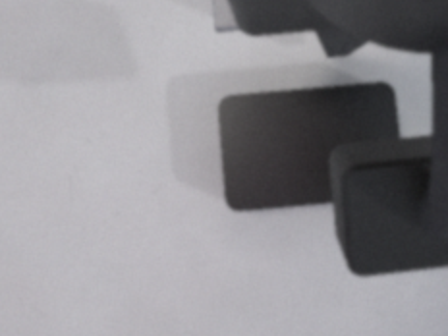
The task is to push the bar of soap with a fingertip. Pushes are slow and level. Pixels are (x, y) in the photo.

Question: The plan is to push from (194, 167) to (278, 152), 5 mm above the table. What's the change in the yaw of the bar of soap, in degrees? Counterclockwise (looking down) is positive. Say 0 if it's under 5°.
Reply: 0
